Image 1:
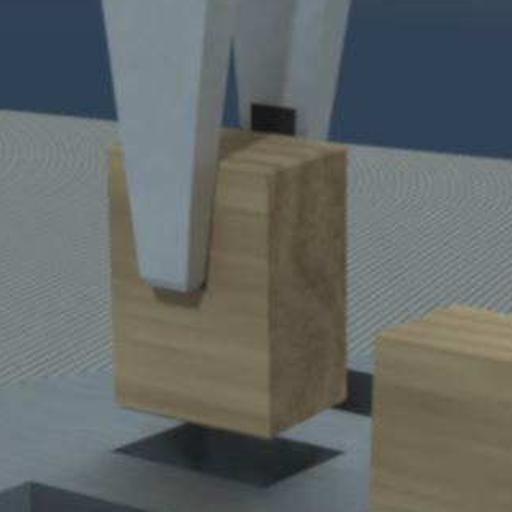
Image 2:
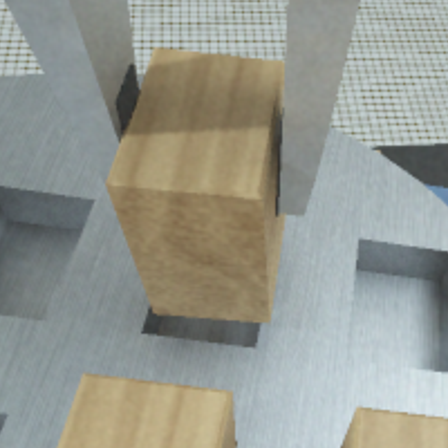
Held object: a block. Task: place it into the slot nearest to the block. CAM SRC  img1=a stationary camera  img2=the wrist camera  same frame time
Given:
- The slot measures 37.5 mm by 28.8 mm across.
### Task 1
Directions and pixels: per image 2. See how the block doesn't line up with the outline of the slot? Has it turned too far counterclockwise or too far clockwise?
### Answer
counterclockwise
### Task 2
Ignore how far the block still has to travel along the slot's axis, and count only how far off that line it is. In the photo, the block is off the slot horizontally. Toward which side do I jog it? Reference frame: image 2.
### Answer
The left side
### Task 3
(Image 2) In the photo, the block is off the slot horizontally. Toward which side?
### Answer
The right side
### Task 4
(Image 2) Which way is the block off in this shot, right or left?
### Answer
It's off to the right.
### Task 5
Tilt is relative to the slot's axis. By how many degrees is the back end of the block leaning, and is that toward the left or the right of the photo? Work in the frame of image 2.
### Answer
3°, toward the left.
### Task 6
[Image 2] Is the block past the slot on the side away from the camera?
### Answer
Yes
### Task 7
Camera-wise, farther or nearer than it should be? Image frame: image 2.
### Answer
Farther
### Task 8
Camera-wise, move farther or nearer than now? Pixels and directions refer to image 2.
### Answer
Nearer
